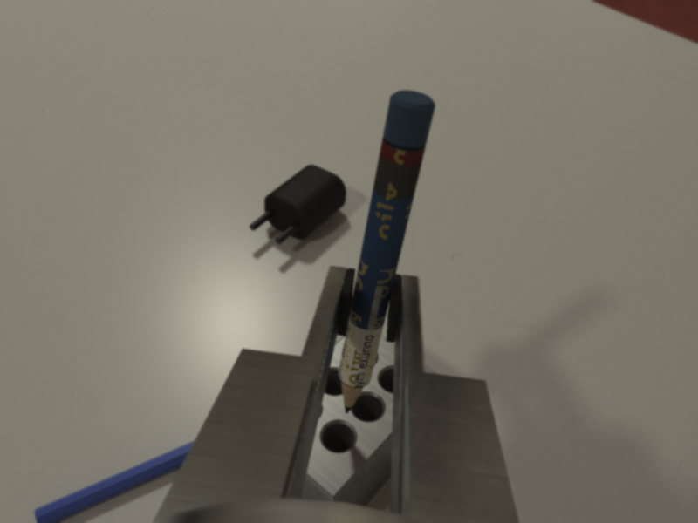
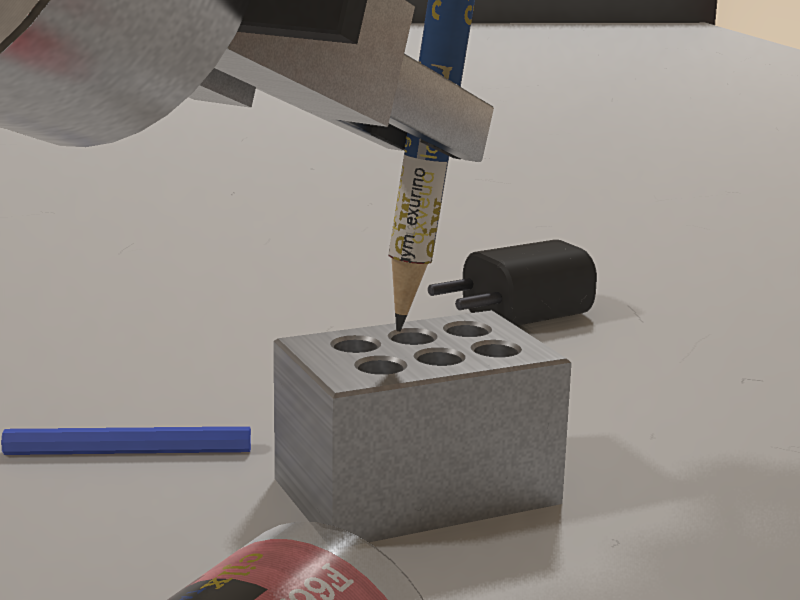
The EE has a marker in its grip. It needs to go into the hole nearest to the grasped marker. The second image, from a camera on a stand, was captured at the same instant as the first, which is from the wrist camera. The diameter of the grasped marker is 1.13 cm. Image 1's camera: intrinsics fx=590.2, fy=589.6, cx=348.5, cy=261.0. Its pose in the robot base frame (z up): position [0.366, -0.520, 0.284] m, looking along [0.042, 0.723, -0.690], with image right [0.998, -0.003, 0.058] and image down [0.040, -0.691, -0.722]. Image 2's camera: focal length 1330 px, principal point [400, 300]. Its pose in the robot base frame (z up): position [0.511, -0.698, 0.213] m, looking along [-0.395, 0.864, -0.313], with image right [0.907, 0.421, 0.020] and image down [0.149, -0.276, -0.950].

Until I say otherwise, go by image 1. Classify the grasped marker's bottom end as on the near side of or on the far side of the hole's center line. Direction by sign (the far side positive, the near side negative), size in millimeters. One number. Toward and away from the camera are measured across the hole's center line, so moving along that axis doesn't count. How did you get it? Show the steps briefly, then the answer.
Image 1: leading end at [346, 412], hole at [338, 436]
Image 2: leading end at [398, 331], hole at [380, 364]
Let g be the gap along the axis, d the offset away from image 1's camera, and s the offset to the right in image 1
s ≈ 2.2 mm
In image 1 it looks 8.4 mm out along the axis: 0.5 g + 0.87 d - 0.01 s = 8.4
In image 2 it looks 8.8 mm out along the axis: 0.93 g + 0.31 d - 0.18 s = 8.8
Solving: g = 8.2 mm, d = 4.9 mm
Answer: 4.9
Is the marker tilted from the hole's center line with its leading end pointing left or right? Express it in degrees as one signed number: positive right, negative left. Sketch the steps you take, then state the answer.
Leading end at [346, 412]
50 mm back along its center line: [369, 307]
If it were straight, that would be at [356, 321]
The difference has a component of 11.9 px right
At about 3.27 px/mm, that's 11.9 / 3.27 = 3.6 mm
Its tail end leans asin(3.6 / 50) = 4° that way, so its leading end points left
Answer: -4
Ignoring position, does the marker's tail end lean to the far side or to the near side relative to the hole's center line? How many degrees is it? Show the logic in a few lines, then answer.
Leading end at [346, 412]
50 mm back along its center line: [369, 307]
If it were straight, that would be at [356, 321]
The difference has a component of 17.5 px to the far side
At about 2.46 px/mm, that's 17.5 / 2.46 = 7.1 mm
Its tail end leans asin(7.1 / 50) = 8° that way, so its leading end points to the near side
Answer: Far side, 8°
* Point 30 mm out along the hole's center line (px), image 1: [342, 388]
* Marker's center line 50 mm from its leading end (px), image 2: [429, 139]
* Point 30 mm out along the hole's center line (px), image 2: [382, 252]
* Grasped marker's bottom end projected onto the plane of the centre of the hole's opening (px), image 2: [397, 360]
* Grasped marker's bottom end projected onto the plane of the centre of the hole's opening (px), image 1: [345, 424]
